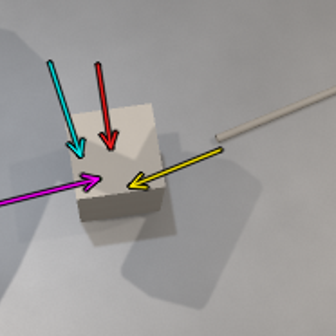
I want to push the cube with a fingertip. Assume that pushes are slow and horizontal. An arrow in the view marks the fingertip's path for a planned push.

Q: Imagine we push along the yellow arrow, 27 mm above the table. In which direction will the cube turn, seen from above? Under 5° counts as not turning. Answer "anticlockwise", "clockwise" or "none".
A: clockwise
